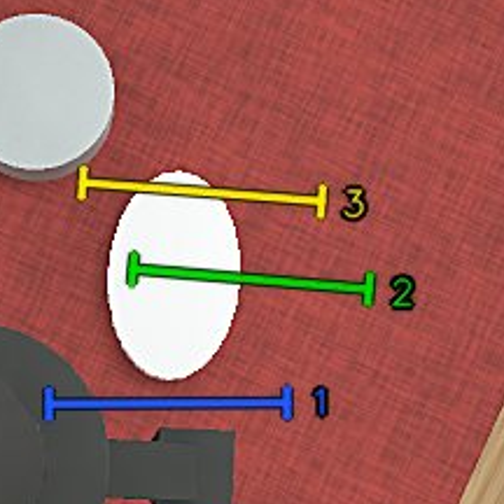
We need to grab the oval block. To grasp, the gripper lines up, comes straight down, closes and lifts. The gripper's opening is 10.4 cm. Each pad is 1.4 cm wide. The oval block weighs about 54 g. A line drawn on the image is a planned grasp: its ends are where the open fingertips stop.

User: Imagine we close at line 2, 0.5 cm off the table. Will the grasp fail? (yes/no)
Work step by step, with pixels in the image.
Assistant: Open fingertips: (133, 269) and (368, 289)
Way in: a finger hits the oval block at (132, 280).
Answer: yes
